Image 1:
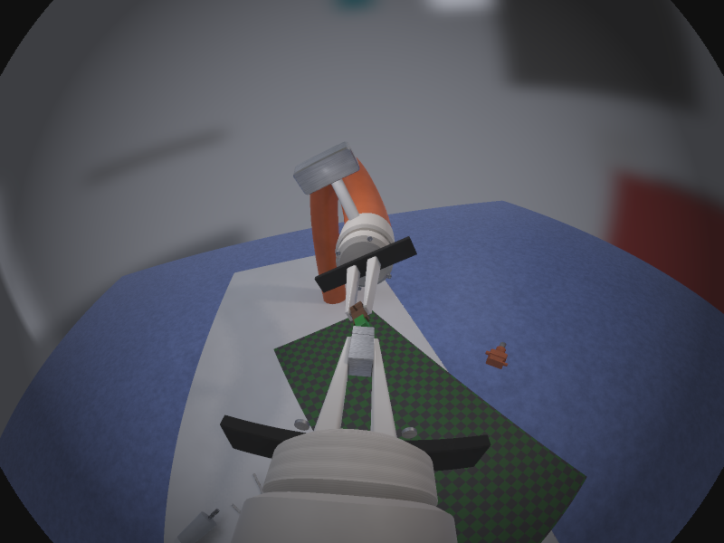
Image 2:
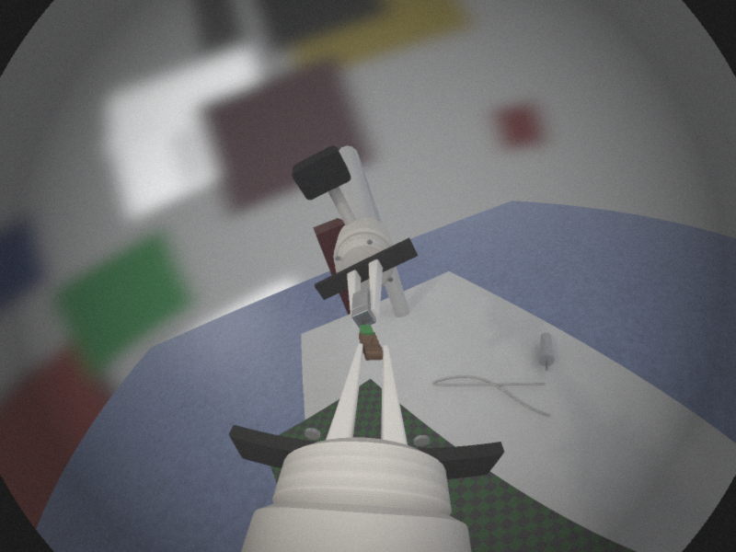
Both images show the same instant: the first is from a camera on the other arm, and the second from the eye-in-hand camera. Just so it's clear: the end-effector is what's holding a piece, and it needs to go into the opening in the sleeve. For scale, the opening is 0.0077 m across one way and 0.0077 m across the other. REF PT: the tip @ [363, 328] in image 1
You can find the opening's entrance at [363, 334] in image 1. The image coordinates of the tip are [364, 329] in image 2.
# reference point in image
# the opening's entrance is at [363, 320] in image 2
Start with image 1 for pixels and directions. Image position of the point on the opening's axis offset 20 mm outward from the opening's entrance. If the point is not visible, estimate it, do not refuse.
[364, 318]
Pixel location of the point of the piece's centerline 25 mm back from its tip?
[357, 309]
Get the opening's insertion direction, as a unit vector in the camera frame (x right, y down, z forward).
[-0.05, 0.36, -0.93]
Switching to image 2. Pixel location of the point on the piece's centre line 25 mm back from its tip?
[372, 351]
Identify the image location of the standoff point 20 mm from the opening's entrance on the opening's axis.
[363, 339]
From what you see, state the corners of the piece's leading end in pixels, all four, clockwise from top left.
[359, 324], [370, 324], [369, 333], [358, 333]
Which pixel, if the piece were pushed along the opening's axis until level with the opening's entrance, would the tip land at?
[364, 321]
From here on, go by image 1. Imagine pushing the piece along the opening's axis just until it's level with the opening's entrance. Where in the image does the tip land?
[362, 336]
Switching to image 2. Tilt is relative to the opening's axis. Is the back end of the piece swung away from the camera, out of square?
No
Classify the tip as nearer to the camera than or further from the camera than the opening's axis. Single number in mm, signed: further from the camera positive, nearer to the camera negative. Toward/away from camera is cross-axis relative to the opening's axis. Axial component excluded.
+1.0
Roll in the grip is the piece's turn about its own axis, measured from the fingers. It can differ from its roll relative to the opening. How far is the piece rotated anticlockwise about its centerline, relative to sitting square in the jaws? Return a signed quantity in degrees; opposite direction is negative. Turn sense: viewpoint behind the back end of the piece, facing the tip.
-5
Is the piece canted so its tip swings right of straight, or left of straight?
Left
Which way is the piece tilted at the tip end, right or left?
Left
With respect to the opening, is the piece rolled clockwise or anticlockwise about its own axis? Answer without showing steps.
clockwise
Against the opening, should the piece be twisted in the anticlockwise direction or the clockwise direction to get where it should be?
anticlockwise
